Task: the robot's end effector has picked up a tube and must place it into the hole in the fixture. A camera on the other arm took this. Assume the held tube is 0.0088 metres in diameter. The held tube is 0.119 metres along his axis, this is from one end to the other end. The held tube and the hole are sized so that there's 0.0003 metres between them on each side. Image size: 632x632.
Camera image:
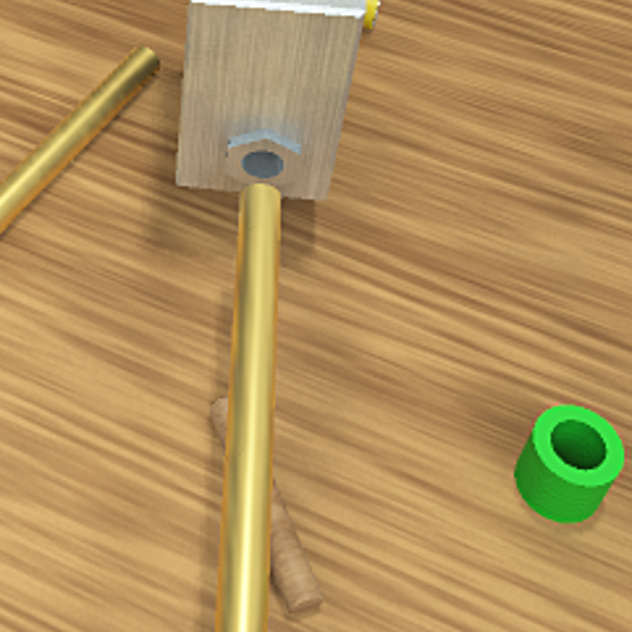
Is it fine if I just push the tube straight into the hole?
Yes. It's lined up and straight, so guide it straight in.

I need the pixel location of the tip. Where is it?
[260, 196]

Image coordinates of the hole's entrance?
[262, 164]

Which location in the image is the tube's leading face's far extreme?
[260, 209]

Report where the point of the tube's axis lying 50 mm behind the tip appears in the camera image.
[251, 405]

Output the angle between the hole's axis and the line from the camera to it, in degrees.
50°

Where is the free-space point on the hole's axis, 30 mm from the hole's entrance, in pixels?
[257, 277]

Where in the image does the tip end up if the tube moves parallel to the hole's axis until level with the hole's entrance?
[262, 164]

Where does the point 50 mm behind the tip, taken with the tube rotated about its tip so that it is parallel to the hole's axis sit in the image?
[251, 405]
